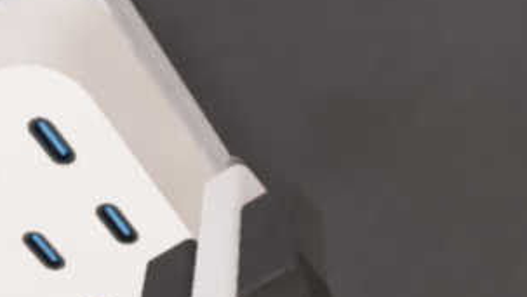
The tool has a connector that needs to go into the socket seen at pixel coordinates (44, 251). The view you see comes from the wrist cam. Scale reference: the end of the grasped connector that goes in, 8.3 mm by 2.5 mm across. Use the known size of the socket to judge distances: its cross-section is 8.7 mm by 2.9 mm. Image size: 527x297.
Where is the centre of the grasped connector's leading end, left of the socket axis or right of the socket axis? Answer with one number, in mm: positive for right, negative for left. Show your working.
Tip at (244, 174), socket at (44, 251)
Gap along the axis ≈ 0.6 mm
Pushed straight in, it lands at (244, 172)
Its miss has a component of 185.5 px right
Scale that way ≈ 5.95 px/mm
Offset = 185.5 / 5.95 = 31.2 mm
=> +31.2

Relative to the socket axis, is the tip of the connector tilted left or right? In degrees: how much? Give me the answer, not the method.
2° right

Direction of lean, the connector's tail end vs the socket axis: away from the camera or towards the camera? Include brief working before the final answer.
Tip at (244, 174)
10 mm back along its center line: (243, 209)
If it were straight, that would be at (242, 216)
The difference has a component of 6.9 px towards the camera
At about 4.91 px/mm, that's 6.9 / 4.91 = 1.4 mm
Its tail end leans asin(1.4 / 10) = 8° that way, so its tip points away from the camera
=> towards

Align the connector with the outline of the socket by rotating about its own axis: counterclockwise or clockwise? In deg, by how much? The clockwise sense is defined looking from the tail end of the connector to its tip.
9° clockwise

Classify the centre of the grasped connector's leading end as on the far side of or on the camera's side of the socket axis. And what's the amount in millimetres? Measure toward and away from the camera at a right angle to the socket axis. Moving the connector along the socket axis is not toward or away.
25.1 mm to the camera's side

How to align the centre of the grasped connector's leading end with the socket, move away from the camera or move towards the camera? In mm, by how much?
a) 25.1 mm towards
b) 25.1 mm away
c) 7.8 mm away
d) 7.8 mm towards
b
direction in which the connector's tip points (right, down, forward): [0.05, -0.57, 0.82]
